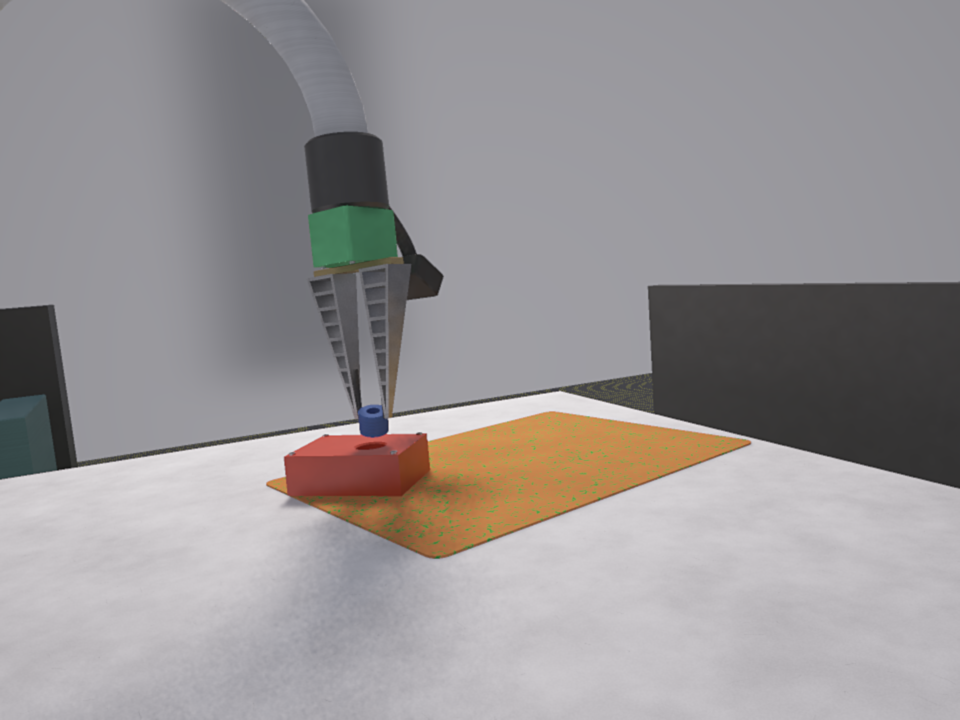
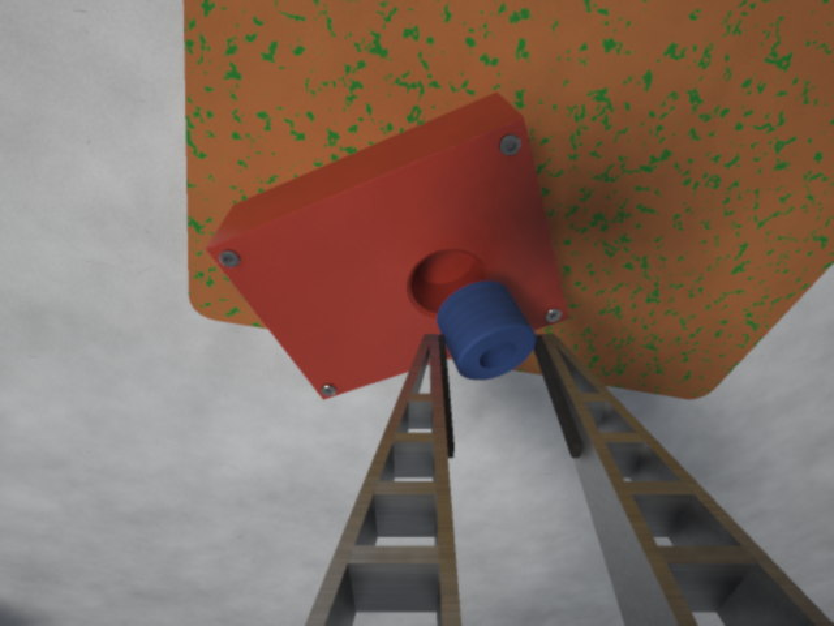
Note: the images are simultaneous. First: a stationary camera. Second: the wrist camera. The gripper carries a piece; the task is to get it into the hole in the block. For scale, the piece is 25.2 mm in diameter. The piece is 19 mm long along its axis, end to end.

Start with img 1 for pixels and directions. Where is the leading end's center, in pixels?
(374, 430)
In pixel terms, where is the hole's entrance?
(370, 445)
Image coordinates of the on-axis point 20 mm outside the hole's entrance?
(368, 422)
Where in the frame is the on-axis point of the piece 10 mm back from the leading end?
(373, 420)
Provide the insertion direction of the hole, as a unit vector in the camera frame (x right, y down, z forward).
[0.08, 0.99, 0.13]
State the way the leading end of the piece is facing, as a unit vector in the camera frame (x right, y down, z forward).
[-0.01, 0.92, 0.40]
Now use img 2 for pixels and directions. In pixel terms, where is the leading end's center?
(473, 310)
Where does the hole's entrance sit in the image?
(448, 286)
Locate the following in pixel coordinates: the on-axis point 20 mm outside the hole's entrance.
(456, 322)
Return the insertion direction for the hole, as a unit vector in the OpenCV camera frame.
[-0.07, -0.60, 0.80]
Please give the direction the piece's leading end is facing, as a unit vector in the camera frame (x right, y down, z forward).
[-0.29, -0.71, 0.64]
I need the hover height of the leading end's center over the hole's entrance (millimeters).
13.9
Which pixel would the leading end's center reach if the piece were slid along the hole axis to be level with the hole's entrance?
(466, 286)
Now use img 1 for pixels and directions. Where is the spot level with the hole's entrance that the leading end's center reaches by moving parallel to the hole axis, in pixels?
(375, 446)
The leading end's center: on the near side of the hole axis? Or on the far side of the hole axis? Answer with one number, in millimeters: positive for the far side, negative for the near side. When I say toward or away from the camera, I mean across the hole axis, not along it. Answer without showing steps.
-4.6
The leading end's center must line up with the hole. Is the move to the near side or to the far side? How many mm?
4.6 mm to the far side
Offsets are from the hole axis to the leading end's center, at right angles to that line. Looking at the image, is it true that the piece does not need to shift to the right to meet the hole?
Yes
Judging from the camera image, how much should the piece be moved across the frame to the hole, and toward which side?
4.3 mm toward the left
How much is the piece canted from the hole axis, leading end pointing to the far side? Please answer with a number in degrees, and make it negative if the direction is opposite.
17
